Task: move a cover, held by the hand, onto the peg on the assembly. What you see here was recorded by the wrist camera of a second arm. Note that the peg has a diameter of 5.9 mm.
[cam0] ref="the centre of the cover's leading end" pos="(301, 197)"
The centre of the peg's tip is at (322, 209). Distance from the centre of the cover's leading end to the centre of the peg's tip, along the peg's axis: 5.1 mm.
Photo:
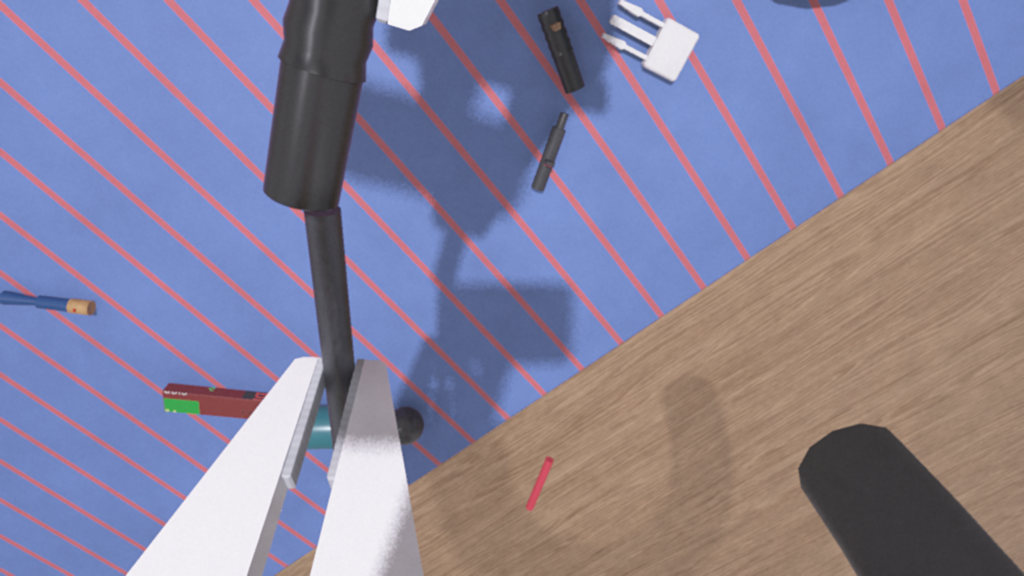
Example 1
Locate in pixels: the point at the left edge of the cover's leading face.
(262, 190)
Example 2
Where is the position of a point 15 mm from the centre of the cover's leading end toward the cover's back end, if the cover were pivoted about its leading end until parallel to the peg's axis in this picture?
(288, 90)
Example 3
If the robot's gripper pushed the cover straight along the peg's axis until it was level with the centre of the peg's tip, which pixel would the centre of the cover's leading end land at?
(305, 229)
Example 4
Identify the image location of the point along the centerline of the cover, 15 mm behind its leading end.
(318, 94)
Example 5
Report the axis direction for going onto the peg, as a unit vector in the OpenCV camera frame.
[-0.06, 0.87, 0.49]
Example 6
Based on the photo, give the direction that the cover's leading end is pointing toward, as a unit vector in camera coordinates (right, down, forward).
[-0.30, 0.86, 0.41]
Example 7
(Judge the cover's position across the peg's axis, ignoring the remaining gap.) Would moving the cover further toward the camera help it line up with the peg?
No
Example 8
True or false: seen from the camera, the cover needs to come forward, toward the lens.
False
